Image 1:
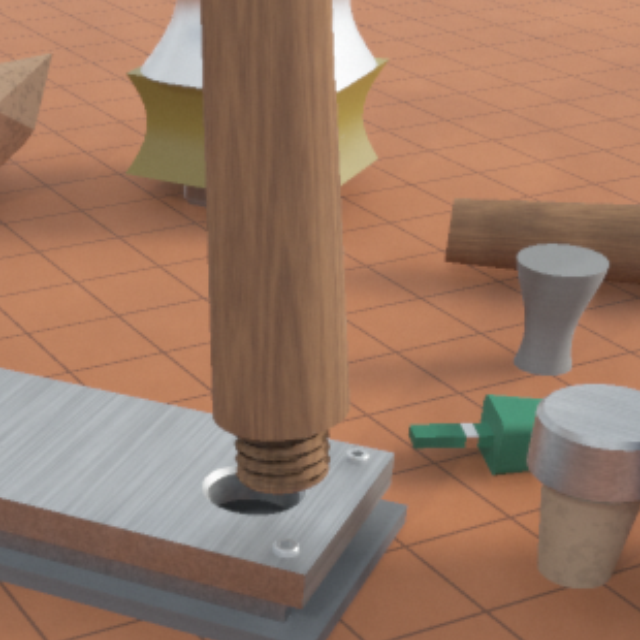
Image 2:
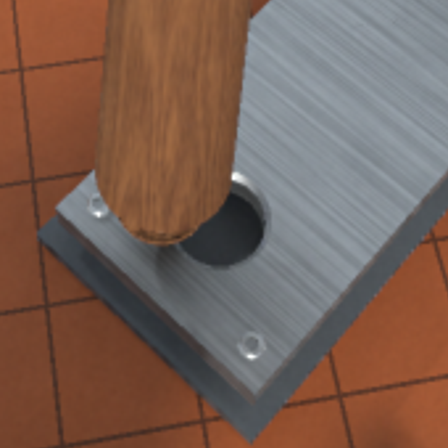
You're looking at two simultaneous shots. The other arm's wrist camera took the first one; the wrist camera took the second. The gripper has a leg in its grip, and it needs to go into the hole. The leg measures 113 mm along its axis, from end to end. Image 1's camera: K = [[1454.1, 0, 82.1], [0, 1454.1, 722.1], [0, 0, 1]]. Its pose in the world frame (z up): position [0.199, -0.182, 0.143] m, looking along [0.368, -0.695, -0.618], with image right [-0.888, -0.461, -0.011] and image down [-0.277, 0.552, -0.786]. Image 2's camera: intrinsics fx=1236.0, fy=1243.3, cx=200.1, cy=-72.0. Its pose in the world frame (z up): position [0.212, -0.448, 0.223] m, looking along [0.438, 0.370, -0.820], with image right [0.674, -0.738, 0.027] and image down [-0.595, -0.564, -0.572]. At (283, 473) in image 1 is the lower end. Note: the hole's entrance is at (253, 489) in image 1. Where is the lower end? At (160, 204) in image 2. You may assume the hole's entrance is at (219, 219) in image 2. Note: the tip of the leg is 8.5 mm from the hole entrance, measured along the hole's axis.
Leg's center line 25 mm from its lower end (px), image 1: (277, 332)
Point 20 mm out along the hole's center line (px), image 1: (261, 384)
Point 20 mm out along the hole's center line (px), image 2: (224, 172)
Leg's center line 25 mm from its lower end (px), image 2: (168, 126)
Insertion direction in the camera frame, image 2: [-0.03, 0.57, 0.82]
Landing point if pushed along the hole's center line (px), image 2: (160, 223)
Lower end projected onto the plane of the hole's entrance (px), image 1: (279, 516)
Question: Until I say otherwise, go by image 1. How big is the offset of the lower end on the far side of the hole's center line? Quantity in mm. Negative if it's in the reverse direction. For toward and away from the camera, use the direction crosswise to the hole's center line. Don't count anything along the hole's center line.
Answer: -9.2
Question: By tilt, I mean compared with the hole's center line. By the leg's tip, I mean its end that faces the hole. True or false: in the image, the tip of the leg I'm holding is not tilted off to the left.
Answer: True
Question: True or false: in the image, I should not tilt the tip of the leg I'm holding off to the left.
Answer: False
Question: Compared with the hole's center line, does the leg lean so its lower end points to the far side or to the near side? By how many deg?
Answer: 0°
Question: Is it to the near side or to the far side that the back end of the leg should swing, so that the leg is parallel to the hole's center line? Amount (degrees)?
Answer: 0°
